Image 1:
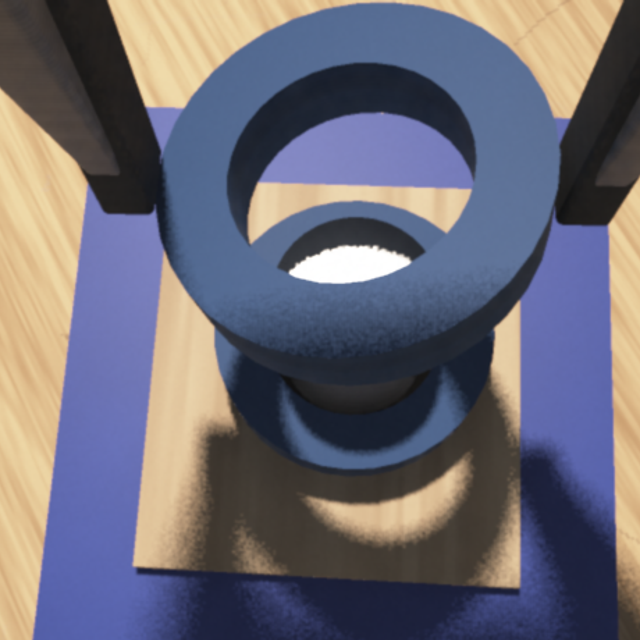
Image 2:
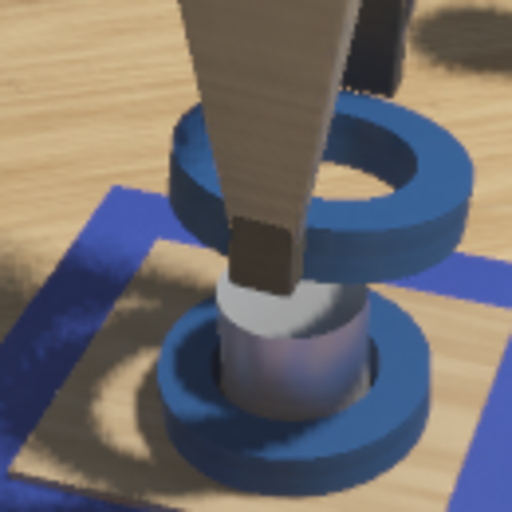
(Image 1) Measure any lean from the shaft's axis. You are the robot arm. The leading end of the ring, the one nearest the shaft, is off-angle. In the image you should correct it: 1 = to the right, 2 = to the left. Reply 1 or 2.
2
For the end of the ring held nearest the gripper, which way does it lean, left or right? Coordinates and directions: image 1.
left
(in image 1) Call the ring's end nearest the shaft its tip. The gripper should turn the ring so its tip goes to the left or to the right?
So the tip goes to the left.
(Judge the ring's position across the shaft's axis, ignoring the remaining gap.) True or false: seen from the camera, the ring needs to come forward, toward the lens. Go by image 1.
True
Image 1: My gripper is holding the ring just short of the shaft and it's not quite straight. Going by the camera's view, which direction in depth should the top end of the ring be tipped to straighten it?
Toward the camera
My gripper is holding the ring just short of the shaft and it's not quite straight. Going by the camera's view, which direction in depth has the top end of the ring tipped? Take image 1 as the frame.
Away from the camera
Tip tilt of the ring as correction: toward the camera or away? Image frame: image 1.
As correction, the tip should be tilted 4.8° away from the camera.
